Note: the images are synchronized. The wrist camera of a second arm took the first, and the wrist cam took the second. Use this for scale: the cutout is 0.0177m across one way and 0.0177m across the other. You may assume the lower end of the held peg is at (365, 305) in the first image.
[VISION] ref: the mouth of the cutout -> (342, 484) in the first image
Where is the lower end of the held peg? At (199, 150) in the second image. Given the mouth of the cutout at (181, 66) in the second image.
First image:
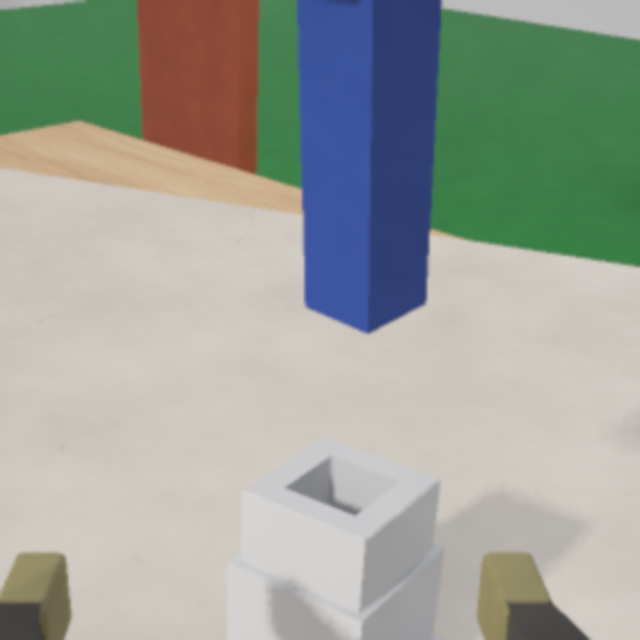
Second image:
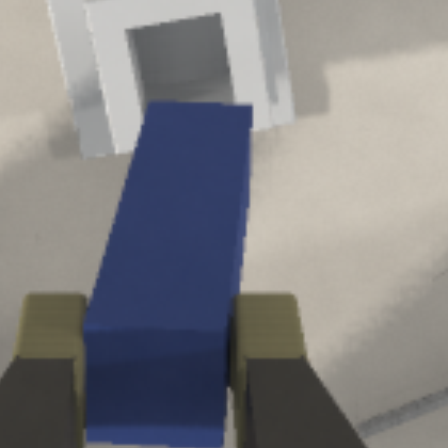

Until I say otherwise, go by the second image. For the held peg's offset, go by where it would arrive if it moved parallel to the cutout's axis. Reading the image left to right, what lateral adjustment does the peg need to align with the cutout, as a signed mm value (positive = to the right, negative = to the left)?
-2.4 mm

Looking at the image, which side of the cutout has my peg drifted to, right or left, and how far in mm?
Right, 2.4 mm

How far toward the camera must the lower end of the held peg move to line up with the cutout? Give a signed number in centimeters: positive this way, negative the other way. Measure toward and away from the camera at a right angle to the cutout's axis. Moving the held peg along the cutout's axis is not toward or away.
0.07

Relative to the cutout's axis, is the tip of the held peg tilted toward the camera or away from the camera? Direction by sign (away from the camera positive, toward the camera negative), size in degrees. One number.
-0.5

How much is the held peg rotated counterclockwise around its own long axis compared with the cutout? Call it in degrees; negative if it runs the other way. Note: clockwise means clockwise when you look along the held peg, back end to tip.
-10.3

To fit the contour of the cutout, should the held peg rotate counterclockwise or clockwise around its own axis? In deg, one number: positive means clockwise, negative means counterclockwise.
-10.3

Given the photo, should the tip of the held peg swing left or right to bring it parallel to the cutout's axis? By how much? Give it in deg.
Left, 6.0 deg

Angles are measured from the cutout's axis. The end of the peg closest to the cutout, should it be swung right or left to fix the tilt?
It should be swung left.
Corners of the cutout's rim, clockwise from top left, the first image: (283, 487), (330, 455), (400, 481), (355, 516)
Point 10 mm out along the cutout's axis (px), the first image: (345, 442)
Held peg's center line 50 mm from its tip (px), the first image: (369, 24)
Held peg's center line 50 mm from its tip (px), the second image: (170, 301)
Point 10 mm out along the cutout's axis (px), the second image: (182, 85)
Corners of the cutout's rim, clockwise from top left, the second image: (124, 29), (220, 12), (235, 103), (142, 119)
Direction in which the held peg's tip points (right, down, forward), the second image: [0.10, -0.48, 0.87]
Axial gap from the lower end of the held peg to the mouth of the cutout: 3.91 cm
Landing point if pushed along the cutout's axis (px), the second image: (194, 69)
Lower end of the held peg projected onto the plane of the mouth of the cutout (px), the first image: (352, 481)
